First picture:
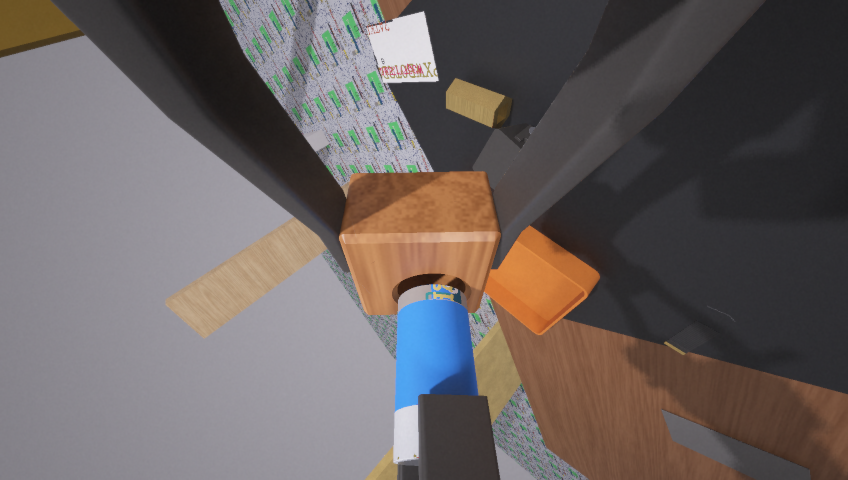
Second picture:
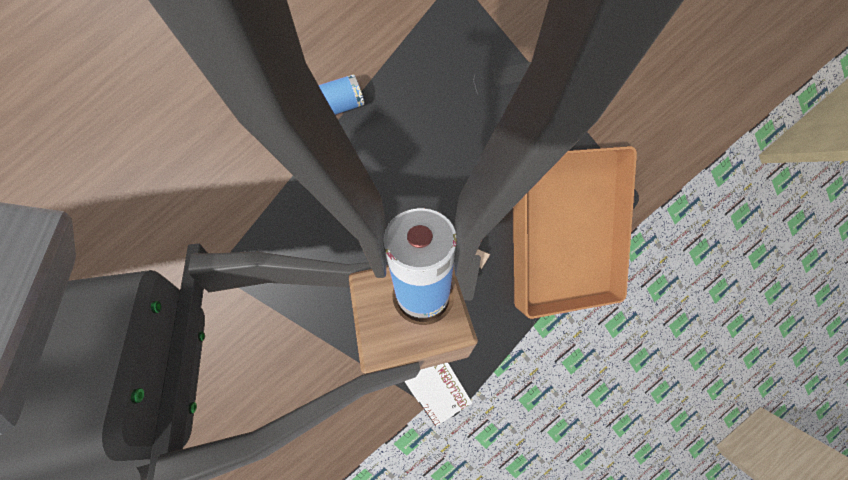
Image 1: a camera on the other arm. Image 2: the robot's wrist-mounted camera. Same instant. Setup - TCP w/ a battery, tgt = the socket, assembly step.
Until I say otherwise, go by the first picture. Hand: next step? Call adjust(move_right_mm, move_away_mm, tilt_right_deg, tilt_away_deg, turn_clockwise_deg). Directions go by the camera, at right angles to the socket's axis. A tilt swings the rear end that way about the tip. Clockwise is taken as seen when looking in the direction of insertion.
adjust(-0.1, 0.2, 0, 1, 0)
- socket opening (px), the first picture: (431, 294)
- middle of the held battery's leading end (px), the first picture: (432, 301)
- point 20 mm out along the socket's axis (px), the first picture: (433, 345)
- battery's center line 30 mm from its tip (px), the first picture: (436, 385)
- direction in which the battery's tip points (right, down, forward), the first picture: [-0.03, -0.77, 0.64]
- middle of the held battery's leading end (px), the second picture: (422, 291)
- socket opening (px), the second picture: (423, 294)
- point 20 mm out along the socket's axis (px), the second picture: (423, 277)
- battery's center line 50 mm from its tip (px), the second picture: (419, 237)
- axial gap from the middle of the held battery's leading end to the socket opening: 3.1 mm
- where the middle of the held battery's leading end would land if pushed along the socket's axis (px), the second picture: (422, 294)
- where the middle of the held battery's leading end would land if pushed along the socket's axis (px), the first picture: (431, 294)
